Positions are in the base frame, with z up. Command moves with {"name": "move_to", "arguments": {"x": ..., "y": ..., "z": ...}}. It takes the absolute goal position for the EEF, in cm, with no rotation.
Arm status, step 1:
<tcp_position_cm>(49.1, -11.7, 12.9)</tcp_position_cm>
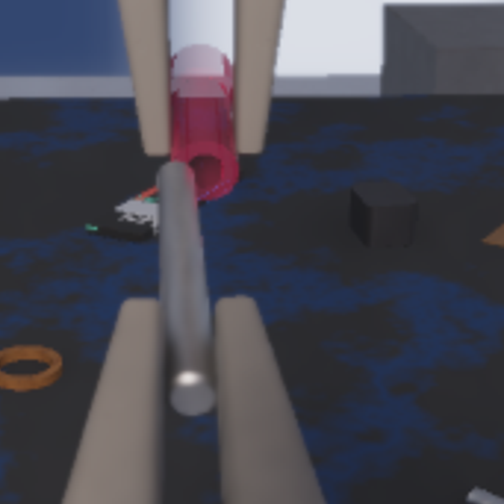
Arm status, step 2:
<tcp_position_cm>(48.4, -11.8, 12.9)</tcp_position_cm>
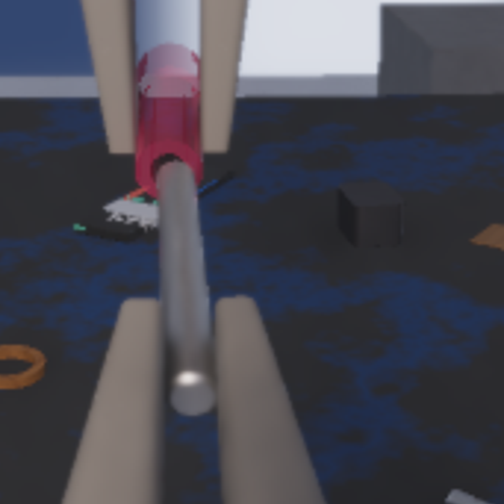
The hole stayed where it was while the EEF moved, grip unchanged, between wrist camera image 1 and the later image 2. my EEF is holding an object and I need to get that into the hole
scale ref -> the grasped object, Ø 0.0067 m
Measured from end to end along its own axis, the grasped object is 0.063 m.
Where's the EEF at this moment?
(48.4, -11.8, 12.9)
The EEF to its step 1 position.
{"name": "move_to", "arguments": {"x": 49.1, "y": -11.7, "z": 12.9}}
